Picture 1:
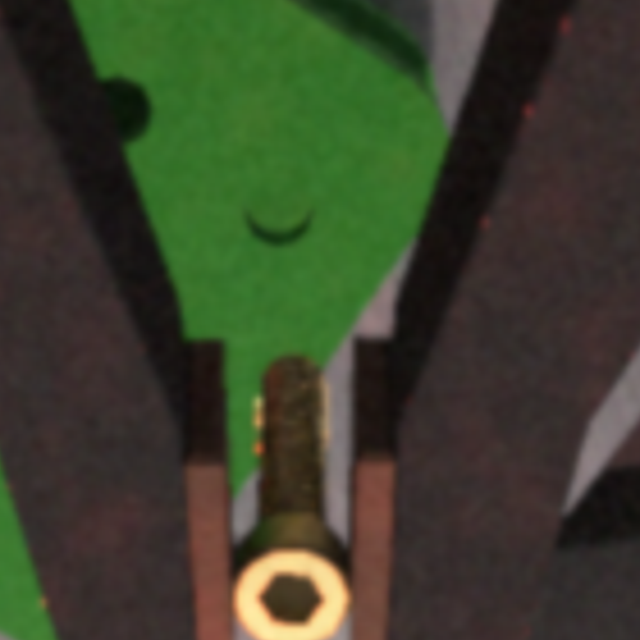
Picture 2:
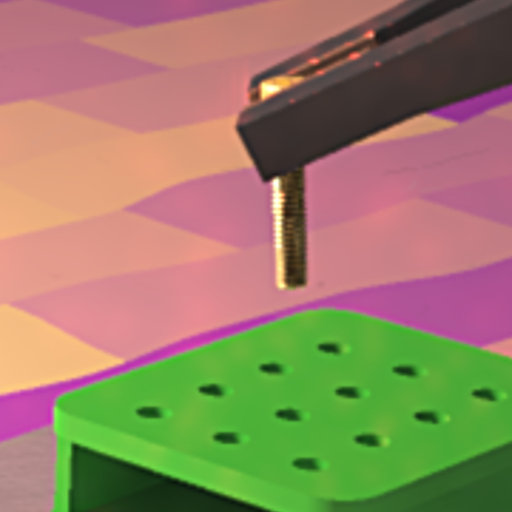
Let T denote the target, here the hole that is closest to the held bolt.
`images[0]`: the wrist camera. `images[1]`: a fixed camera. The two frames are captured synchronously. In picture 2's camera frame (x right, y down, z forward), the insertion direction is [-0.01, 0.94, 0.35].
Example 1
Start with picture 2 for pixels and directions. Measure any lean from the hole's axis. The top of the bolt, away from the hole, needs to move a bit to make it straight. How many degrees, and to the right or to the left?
5° to the right
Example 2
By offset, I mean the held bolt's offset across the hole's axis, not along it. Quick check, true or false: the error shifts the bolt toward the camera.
True
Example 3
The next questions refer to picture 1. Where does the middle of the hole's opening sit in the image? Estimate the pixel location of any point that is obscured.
(278, 213)
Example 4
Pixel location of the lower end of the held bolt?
(293, 382)
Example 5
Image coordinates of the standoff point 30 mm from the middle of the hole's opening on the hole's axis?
(277, 326)
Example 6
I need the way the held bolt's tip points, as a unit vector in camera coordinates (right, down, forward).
[0.01, -0.55, 0.83]
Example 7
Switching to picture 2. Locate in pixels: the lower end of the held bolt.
(292, 285)
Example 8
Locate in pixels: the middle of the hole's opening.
(310, 464)
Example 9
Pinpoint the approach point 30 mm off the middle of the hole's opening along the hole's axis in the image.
(323, 281)
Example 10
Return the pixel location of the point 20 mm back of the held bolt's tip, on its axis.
(289, 159)
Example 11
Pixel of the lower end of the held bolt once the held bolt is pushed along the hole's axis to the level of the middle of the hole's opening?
(280, 464)
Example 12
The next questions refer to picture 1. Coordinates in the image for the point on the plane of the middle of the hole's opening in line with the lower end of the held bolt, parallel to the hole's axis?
(292, 264)
